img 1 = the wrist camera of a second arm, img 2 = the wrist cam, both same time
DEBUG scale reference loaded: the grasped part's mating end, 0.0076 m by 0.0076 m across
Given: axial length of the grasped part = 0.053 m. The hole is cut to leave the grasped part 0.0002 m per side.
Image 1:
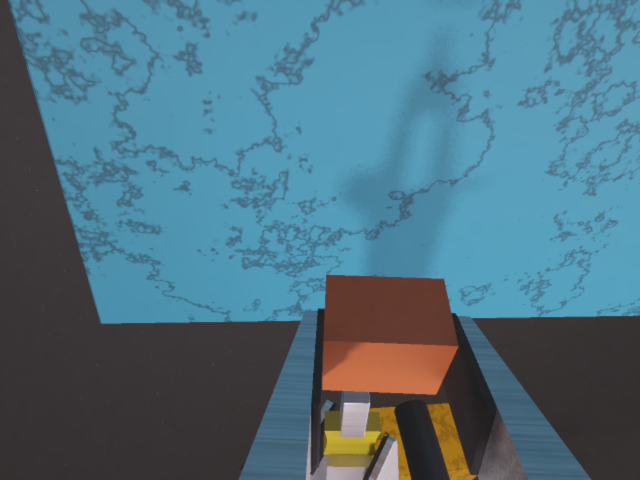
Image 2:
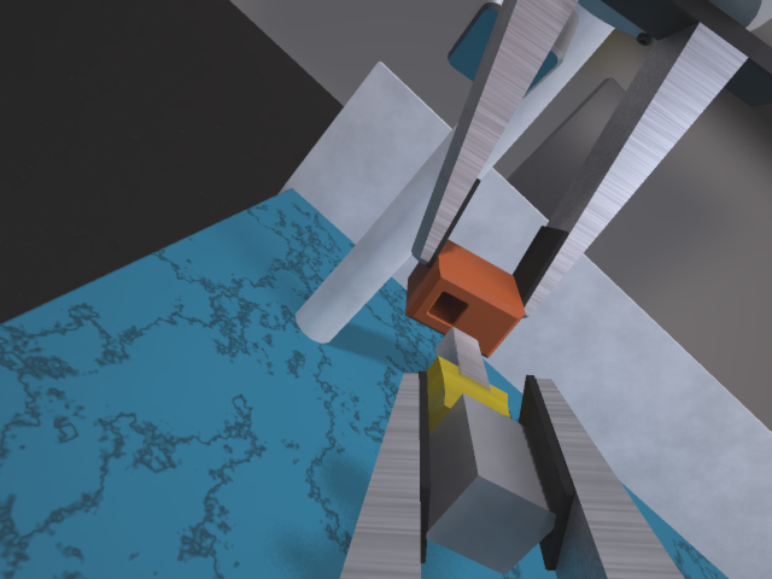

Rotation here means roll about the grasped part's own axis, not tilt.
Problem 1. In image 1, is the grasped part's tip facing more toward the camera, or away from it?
Toward
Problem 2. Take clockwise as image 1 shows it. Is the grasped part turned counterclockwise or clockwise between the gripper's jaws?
Counterclockwise
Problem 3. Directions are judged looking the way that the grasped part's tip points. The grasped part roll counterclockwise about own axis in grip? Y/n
No
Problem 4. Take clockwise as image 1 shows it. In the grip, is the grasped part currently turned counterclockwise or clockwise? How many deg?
Counterclockwise, 30.5°
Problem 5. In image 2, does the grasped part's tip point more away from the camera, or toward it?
Away
